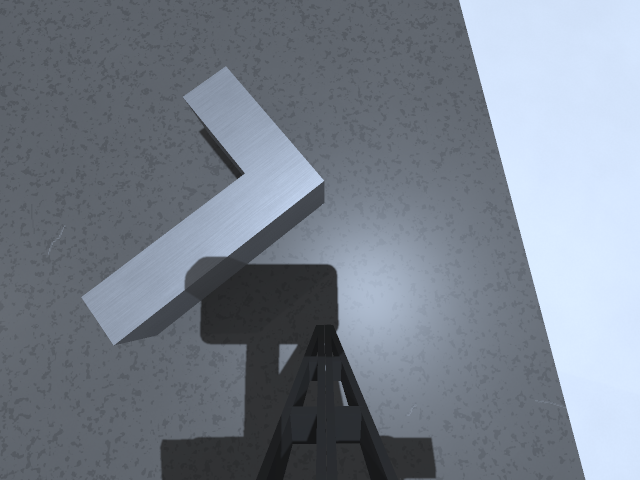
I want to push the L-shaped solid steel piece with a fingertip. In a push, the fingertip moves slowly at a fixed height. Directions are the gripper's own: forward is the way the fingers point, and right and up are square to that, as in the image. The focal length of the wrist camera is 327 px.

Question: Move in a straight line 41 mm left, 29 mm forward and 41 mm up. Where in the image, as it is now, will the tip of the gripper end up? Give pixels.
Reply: [232, 217]

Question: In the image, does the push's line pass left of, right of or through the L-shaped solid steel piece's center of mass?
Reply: Through it

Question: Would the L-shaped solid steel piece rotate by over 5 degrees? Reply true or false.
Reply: false
